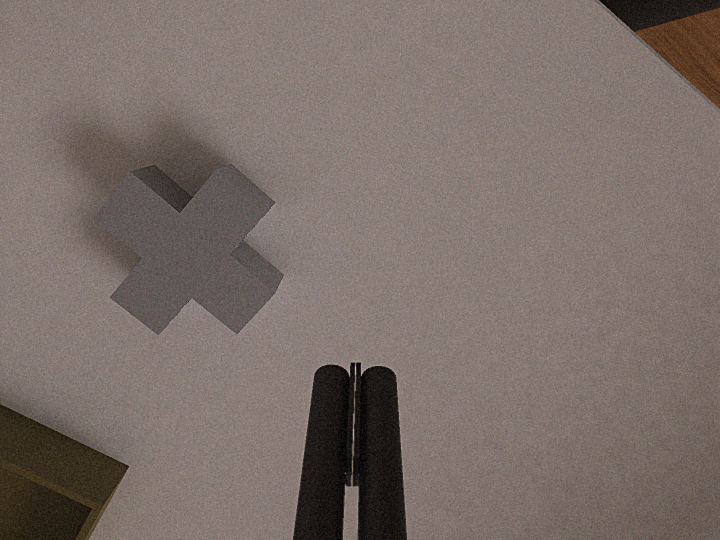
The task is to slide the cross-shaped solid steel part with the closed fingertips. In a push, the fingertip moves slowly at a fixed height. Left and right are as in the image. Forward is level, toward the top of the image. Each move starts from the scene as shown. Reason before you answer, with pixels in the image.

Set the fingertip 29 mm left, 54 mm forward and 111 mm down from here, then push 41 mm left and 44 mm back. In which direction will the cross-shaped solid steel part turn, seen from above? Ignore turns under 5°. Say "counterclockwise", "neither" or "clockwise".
Center of mass: (195, 248)
Path: (290, 140) to (203, 241)
Looking along the push, its line passes 1 mm left of the center of mass.
That leaves almost no lever to turn it.
Answer: neither

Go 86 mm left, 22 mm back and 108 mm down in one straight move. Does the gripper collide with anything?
Path of the gripper's tip: (355, 375) to (173, 308)
Height above the table: 121 mm to 14 mm
After 122 mm, a finger hits the cross-shaped solid steel part at (172, 319).
Answer: Yes.

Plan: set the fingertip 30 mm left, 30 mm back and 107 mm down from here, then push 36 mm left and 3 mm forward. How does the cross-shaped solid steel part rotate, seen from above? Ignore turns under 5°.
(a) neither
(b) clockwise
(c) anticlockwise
Center of mass: (195, 248)
Path: (295, 326) to (217, 319)
Looking along the push, its line passes 33 mm left of the center of mass.
Pushing on the left turns it clockwise.
Answer: b
